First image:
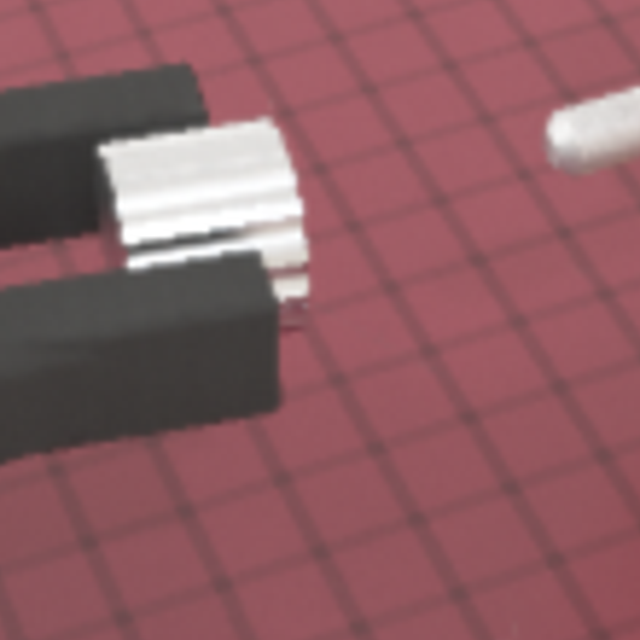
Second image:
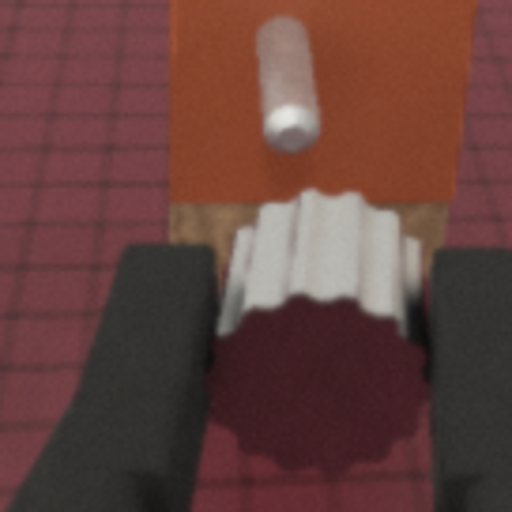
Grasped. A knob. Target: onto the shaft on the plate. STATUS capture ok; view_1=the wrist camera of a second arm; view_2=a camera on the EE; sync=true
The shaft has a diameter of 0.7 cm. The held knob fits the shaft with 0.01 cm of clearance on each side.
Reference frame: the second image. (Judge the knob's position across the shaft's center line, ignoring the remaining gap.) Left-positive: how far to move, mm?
2.0 mm
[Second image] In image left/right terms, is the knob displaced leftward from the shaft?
No
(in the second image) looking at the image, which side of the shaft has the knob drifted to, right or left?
right
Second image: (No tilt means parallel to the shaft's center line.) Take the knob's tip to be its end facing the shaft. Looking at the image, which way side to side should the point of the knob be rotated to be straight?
Left
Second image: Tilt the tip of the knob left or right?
Left
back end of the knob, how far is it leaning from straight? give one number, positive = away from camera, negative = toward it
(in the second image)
-4°
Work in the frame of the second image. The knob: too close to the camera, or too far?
Too close
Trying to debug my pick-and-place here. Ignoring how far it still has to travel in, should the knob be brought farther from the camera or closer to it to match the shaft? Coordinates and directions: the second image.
Farther
